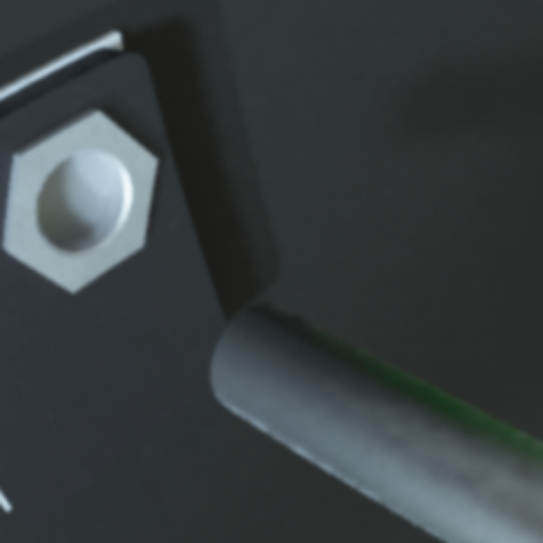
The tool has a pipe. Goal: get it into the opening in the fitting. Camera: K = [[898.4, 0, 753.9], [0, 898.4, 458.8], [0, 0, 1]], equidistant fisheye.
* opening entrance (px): (83, 203)
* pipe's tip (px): (253, 356)
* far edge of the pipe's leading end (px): (283, 374)
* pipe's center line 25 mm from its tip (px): (351, 413)
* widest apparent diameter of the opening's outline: 104 px
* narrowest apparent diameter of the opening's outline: 83 px
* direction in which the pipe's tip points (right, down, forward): [-0.89, -0.42, 0.18]
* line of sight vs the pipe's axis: 47.9°
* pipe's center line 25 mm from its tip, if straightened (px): (338, 411)
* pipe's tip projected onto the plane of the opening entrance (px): (97, 250)

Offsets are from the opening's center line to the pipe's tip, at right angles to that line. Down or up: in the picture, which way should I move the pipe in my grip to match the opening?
up

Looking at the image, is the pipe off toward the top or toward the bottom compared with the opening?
It's off toward the bottom of the image.

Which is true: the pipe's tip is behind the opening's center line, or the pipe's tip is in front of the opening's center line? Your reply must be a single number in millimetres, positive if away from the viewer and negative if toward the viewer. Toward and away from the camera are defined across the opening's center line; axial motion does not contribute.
10

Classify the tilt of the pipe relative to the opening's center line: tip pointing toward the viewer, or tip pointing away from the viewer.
toward
